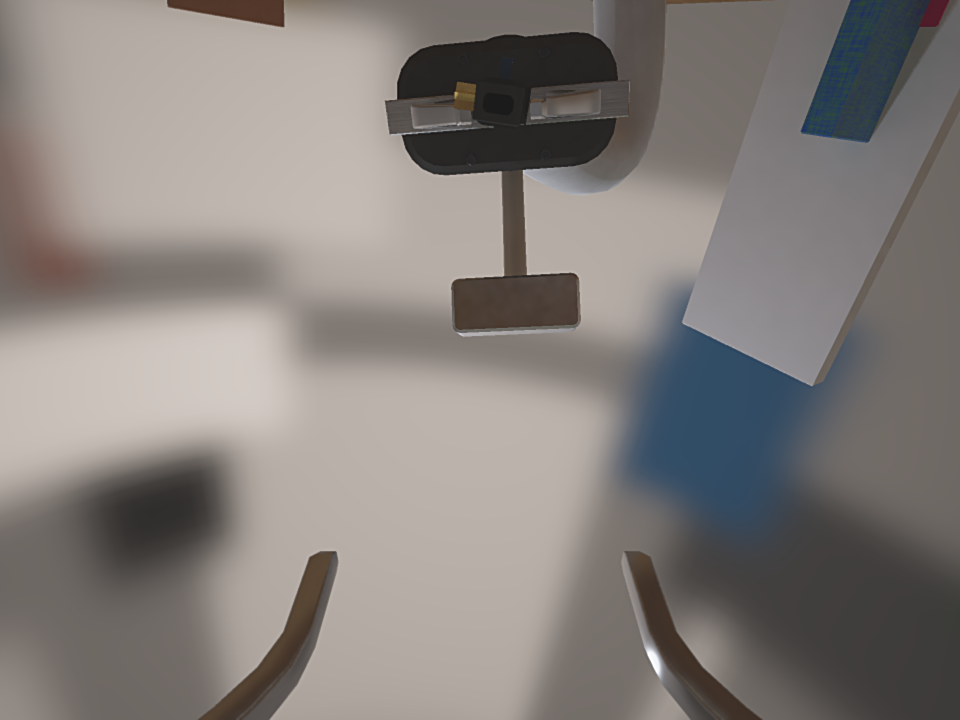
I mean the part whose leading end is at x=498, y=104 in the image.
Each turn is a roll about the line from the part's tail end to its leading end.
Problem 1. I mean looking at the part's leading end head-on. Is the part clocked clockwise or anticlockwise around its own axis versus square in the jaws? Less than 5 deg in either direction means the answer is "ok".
clockwise
